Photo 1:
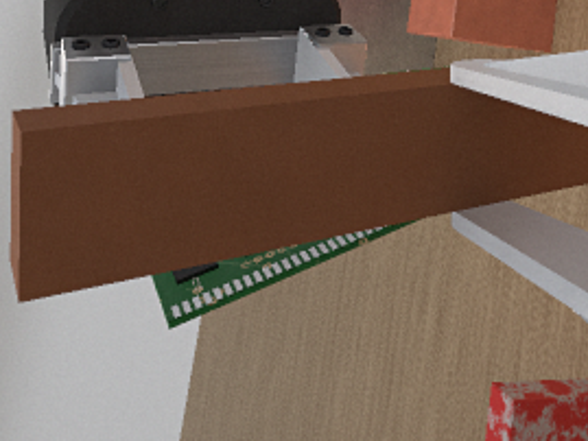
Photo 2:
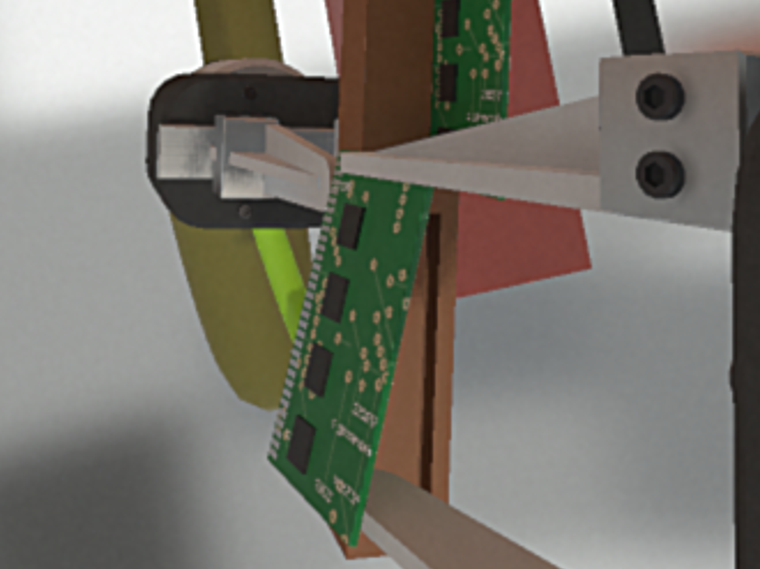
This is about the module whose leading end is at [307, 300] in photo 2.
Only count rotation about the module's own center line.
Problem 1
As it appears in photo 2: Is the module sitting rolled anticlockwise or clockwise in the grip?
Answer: clockwise
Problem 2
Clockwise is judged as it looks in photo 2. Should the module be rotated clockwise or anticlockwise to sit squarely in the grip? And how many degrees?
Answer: anticlockwise, 14°
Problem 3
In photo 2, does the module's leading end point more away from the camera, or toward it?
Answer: away
